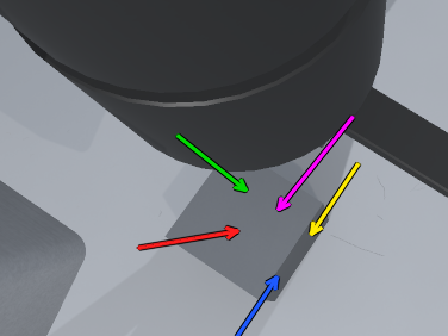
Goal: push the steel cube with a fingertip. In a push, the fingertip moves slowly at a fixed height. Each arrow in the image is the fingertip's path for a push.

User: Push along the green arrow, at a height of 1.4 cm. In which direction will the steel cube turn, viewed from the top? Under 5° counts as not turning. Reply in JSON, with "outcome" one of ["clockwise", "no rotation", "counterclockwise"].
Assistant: {"outcome": "clockwise"}
